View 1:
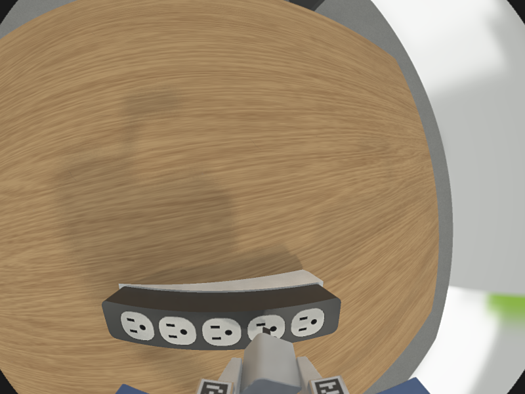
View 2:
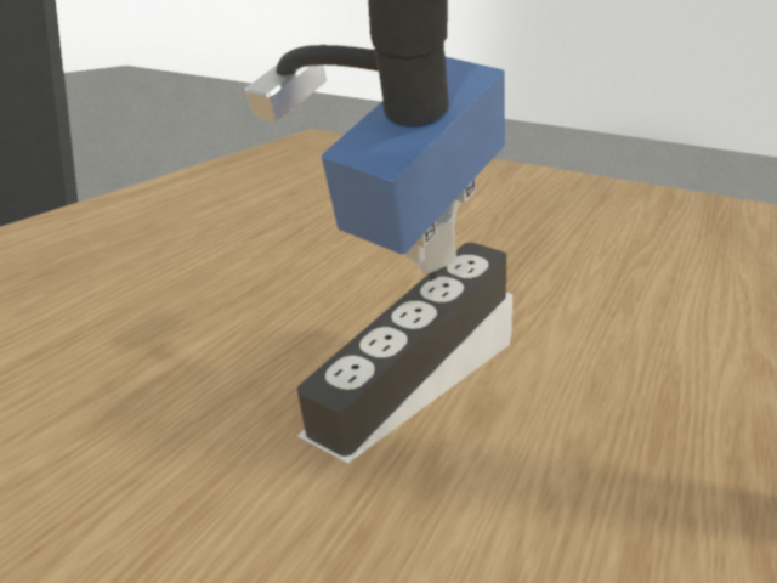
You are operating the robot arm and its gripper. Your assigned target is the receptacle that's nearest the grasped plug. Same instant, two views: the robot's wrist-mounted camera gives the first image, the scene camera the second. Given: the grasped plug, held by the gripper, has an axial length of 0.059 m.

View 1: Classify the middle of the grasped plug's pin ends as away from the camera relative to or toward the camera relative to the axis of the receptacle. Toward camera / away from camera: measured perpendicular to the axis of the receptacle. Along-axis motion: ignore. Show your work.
View 1: tip at (268, 335), receptacle at (266, 329)
View 2: tip at (435, 272), receptacle at (442, 288)
Let g be the gap along the axis, d the offset away from view 1's camera, and s the offset to the right in view 1
s ≈ -0.9 mm
In view 1 it looks 5.1 mm out along the axis: 0.59 g + 0.81 d = 5.1
In view 2 it looks 13.0 mm out along the axis: 0.82 g - 0.17 d + 0.54 s = 13.0
Solving: g = 15.4 mm, d = -4.9 mm
So: toward
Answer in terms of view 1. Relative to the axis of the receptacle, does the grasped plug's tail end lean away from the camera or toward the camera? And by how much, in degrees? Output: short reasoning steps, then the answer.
Tip at (268, 335)
50 mm back along its center line: (269, 382)
If it were straight, that would be at (286, 377)
The difference has a component of 1.0 px away from the camera
At about 0.93 px/mm, that's 1.0 / 0.93 = 1.1 mm
Its tail end leans asin(1.1 / 50) = 1° that way, so its tip points toward the camera
So: 1° away
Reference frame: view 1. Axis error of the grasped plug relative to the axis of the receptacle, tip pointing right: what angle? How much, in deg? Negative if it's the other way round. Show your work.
Tip at (268, 335)
50 mm back along its center line: (269, 382)
If it were straight, that would be at (286, 377)
The difference has a component of 17.1 px left
At about 1.67 px/mm, that's 17.1 / 1.67 = 10.2 mm
Its tail end leans asin(10.2 / 50) = 12° that way, so its tip points right
So: +12
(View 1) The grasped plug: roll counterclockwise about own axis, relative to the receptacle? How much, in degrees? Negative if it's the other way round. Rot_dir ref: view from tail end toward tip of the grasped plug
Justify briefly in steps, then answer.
Across its tip, its midline runs from (259, 332) to (276, 338)
Matched to the receptacle, that would run from (257, 335) to (278, 335)
So it's rolled about 29° clockwise
So: -29
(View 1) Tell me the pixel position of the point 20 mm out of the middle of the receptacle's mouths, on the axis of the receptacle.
(272, 342)
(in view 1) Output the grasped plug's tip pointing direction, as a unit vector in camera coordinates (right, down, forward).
[0.00, 0.00, 1.00]
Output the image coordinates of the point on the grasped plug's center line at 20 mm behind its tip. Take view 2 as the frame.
(433, 254)
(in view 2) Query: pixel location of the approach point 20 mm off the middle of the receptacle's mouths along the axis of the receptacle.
(441, 267)
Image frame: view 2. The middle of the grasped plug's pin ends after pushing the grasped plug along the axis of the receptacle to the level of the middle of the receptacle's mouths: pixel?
(435, 288)
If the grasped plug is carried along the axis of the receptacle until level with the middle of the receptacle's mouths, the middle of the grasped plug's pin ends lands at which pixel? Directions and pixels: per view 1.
(264, 326)
